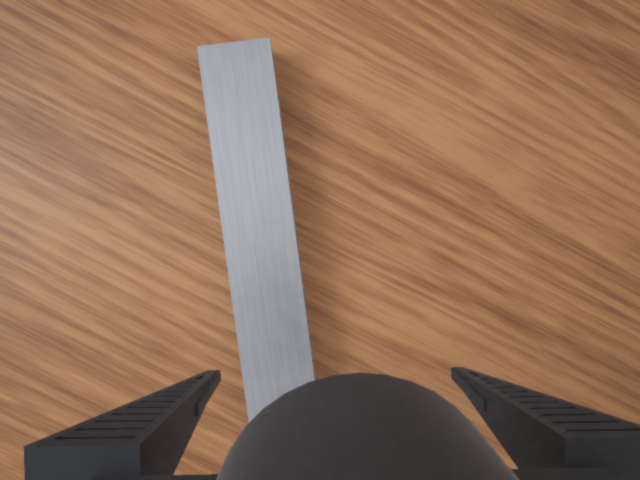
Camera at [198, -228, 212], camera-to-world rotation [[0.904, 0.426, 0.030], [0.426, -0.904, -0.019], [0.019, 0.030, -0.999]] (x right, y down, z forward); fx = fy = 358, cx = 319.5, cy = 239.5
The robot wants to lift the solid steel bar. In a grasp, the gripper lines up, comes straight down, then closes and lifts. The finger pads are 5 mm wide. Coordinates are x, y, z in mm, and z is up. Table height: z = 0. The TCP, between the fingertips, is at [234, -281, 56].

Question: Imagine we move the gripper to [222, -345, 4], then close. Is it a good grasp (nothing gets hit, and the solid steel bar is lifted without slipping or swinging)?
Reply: No

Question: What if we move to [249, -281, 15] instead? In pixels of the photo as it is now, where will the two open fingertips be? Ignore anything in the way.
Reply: [263, 355] and [445, 353]
